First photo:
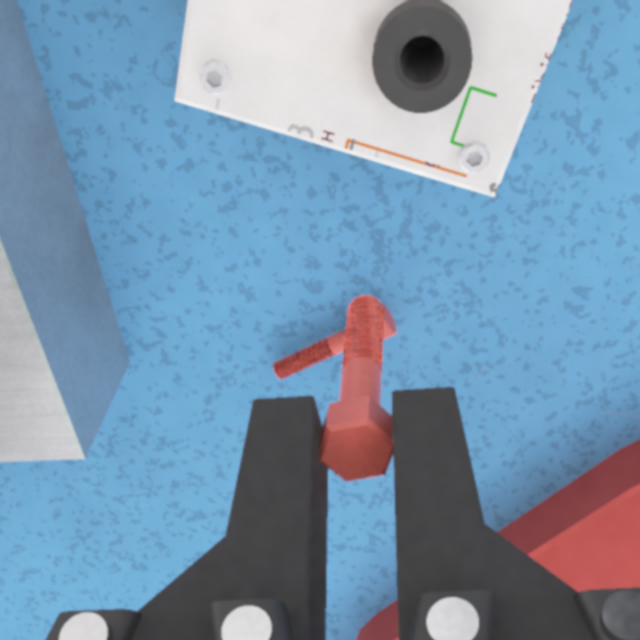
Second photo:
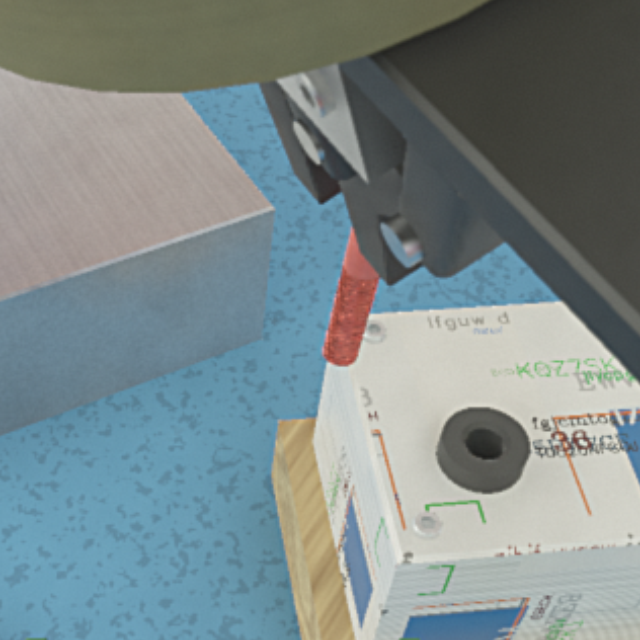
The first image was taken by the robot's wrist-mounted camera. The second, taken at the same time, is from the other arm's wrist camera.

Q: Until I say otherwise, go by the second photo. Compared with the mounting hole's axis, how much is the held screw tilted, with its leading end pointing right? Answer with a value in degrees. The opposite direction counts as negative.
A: -3
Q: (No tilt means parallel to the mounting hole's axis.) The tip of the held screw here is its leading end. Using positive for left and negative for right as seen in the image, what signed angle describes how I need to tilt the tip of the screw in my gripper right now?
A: -3°
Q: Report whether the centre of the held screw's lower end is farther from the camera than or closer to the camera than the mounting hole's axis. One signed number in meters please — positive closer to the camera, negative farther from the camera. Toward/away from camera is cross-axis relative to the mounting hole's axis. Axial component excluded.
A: 0.0116
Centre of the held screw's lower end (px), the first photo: (365, 310)
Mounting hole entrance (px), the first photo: (422, 61)
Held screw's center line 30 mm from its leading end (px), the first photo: (357, 439)
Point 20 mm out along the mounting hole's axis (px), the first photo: (421, 110)
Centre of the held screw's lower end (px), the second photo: (339, 354)
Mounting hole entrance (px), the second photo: (486, 440)
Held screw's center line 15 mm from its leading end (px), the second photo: (360, 274)
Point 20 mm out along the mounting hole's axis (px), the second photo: (518, 354)
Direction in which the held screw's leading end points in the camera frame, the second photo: [-0.07, 0.60, 0.80]
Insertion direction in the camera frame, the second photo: [-0.02, 0.60, 0.80]
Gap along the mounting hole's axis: 0.0234 m
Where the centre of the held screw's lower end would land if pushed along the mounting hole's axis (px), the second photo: (320, 456)
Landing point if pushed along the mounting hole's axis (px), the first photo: (373, 234)
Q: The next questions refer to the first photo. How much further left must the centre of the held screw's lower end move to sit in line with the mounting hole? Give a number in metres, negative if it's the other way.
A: -0.0054
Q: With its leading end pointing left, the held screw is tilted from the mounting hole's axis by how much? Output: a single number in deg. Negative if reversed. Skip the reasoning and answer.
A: 1
